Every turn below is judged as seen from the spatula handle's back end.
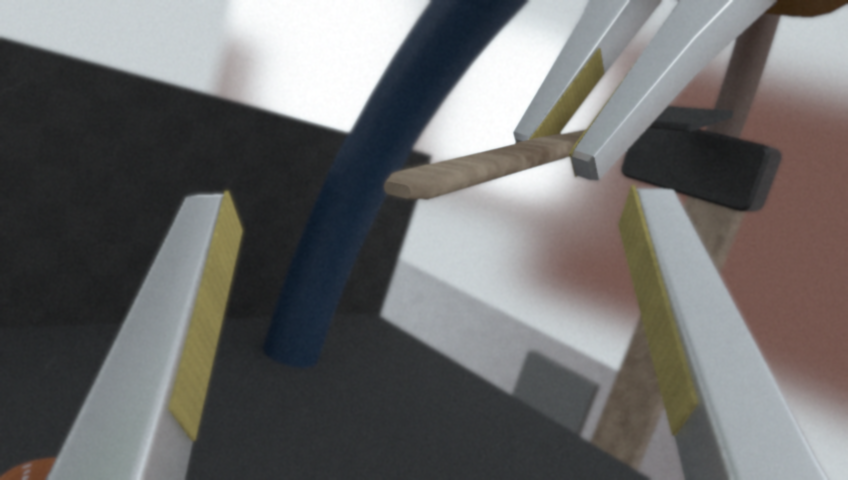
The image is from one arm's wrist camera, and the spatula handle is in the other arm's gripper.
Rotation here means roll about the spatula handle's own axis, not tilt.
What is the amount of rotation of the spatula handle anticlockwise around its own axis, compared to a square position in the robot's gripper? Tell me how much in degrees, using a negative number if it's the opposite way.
-8.7
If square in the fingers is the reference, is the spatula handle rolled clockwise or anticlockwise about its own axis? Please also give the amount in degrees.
8.7 degrees clockwise
